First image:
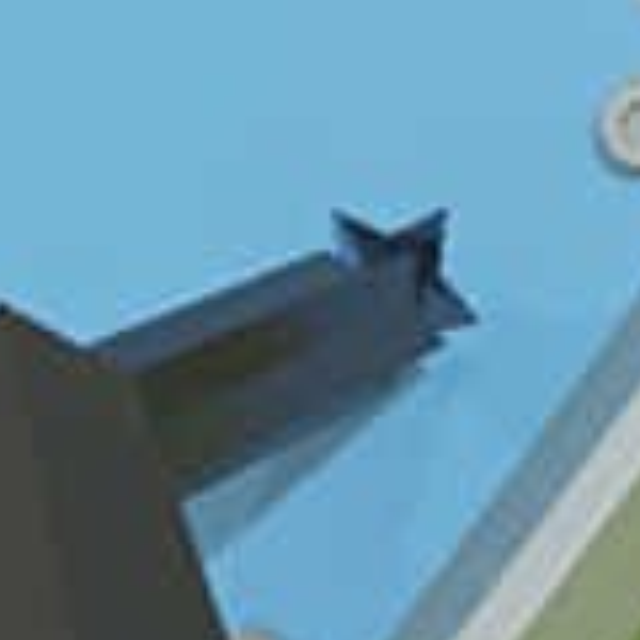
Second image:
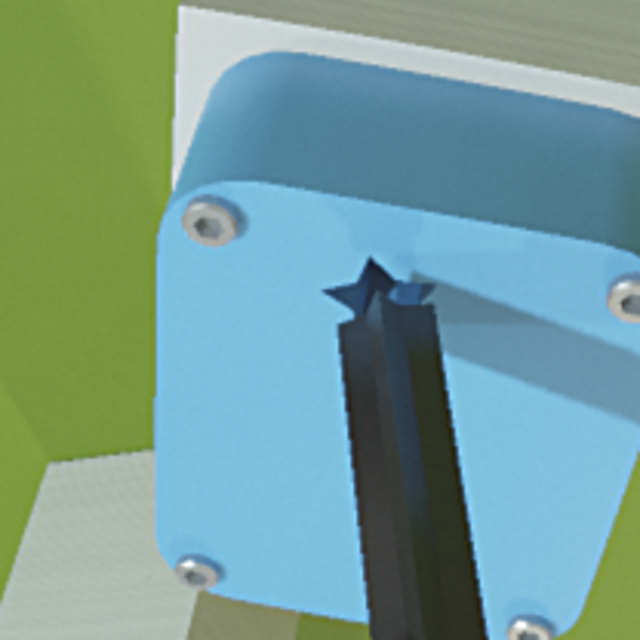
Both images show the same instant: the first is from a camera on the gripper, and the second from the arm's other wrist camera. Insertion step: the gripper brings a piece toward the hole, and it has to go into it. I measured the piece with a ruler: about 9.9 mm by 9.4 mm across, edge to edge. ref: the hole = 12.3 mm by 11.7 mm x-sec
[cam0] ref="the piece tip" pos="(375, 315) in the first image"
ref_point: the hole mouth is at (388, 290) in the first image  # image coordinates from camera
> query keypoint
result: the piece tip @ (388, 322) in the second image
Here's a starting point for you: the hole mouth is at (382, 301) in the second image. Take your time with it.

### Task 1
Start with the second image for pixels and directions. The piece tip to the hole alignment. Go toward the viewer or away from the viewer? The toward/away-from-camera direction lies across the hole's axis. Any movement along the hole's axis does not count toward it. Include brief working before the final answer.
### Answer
The second image: tip at (388, 322), hole at (382, 301)
The first image: tip at (375, 315), hole at (388, 290)
Let g be the gap along the axis, d the offset away from the second image's camera, and s the offset to the right in the second image
s ≈ 1.0 mm
In the second image it looks 1.9 mm out along the axis: 0.71 g + 0.7 d = 1.9
In the first image it looks 1.5 mm across the axis (down is positive): -0.59 d + 0.8 s = 1.5
Solving: g = 3.8 mm, d = -1.2 mm
So: away
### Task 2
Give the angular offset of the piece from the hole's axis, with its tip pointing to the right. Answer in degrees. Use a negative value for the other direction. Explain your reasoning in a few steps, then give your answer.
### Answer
Tip at (388, 322)
30 mm back along its center line: (421, 568)
If it were straight, that would be at (340, 565)
The difference has a component of 80.6 px to the right
At about 11.45 px/mm, that's 80.6 / 11.45 = 7.0 mm
Its tail end leans asin(7.0 / 30) = 13° that way, so its tip points to the left
So: -13
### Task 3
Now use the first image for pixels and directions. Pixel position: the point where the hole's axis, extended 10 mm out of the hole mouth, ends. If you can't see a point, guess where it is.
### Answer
(337, 289)
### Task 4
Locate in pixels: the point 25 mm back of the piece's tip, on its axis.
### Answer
(178, 407)
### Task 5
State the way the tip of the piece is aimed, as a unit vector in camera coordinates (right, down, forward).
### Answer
[0.55, -0.07, 0.83]
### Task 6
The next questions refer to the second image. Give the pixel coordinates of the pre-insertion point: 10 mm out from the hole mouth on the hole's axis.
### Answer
(367, 373)
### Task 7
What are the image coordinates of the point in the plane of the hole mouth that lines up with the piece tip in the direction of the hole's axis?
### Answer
(393, 294)
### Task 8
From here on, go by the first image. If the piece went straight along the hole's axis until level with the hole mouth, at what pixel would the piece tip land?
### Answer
(394, 315)
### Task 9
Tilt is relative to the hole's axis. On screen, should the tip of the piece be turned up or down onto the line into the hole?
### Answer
down
